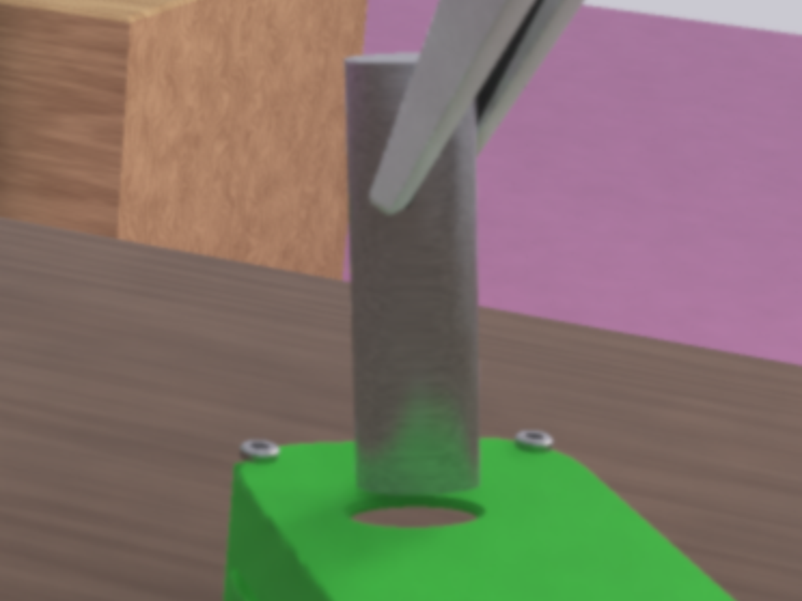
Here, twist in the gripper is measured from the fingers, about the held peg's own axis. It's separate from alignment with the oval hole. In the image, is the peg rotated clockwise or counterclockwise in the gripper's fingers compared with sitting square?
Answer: counterclockwise
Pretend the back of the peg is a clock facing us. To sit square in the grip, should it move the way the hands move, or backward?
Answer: It should move the way the hands move, 26°.
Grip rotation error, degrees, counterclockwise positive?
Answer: +26°
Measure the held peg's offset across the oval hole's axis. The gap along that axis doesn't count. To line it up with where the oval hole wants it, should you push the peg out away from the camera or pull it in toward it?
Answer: Pull in
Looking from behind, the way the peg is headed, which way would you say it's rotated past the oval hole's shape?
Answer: Clockwise.
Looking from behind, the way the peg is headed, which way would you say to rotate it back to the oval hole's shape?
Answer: Counterclockwise.
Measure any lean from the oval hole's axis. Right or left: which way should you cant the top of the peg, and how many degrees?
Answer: Right, 7 degrees
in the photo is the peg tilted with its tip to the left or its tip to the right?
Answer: right
